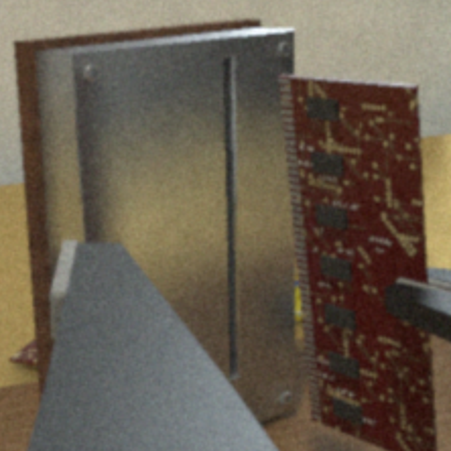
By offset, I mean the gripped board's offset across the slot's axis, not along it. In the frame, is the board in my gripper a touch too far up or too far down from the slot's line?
down
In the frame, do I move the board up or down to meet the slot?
up
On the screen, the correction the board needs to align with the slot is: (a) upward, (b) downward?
(a) upward
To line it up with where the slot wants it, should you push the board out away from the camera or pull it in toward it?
Push out
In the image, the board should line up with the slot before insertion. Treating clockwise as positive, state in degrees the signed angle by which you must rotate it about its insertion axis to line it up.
+7°
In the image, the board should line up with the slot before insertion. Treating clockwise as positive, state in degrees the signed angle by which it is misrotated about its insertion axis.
-7°
